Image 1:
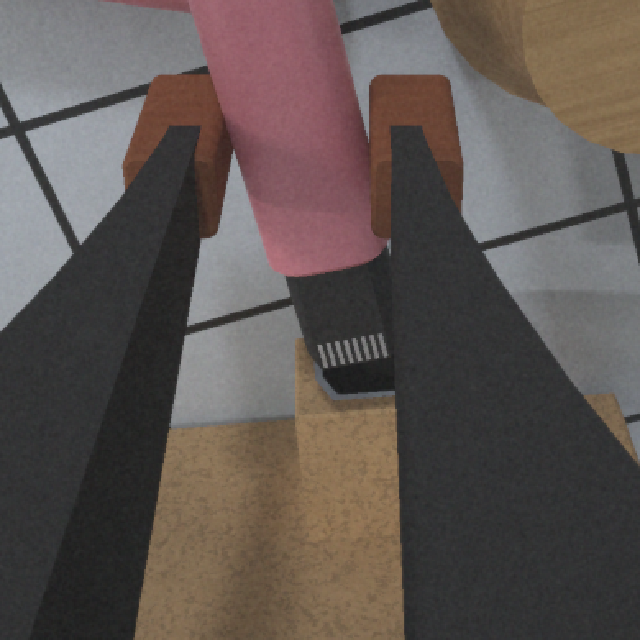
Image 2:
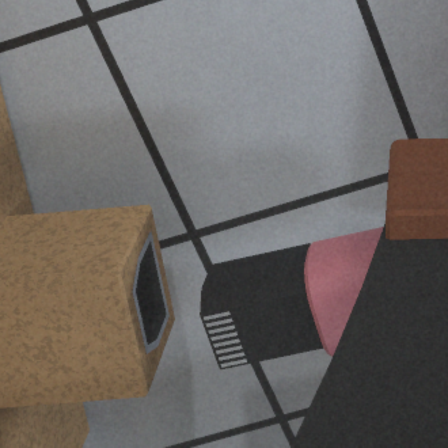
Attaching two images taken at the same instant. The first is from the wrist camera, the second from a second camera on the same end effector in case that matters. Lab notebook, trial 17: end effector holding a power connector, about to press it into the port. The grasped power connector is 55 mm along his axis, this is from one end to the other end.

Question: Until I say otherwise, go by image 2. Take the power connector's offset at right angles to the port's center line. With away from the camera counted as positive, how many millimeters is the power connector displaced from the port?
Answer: -8.4 mm
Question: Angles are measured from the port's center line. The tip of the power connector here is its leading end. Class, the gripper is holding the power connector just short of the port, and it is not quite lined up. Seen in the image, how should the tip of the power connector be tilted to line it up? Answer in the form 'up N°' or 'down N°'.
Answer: up 7.2°
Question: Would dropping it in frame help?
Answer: No
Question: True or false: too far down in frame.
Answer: True
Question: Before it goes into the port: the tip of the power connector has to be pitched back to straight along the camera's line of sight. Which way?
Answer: Toward the lens
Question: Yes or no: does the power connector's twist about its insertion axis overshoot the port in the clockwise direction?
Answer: Yes
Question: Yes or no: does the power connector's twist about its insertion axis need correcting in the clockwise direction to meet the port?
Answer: No
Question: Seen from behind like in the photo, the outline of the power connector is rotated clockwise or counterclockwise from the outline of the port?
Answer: clockwise
